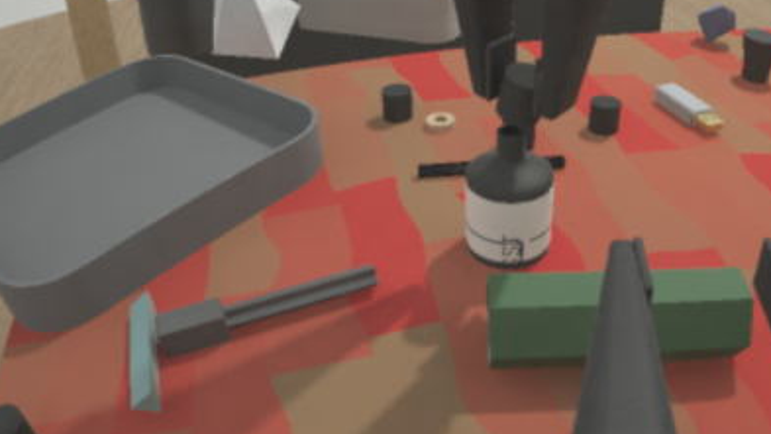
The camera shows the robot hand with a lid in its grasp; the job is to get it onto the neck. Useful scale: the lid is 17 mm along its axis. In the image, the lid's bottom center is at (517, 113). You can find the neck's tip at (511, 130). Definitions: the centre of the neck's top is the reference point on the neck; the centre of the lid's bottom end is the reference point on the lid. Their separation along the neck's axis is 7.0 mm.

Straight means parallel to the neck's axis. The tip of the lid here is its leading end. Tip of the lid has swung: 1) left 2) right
1

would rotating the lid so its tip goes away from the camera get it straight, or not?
no

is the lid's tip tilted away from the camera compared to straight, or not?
yes

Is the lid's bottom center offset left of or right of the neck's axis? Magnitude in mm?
Right, 2.1 mm

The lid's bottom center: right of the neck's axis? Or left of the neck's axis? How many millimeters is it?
Right, 2.1 mm

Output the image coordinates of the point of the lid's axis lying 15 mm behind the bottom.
(528, 79)

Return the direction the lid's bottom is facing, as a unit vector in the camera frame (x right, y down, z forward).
[-0.25, 0.69, 0.68]

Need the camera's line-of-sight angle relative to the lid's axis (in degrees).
56 degrees

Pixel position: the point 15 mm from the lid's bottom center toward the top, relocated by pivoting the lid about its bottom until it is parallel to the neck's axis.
(519, 75)

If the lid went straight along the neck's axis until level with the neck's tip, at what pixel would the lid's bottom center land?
(517, 130)
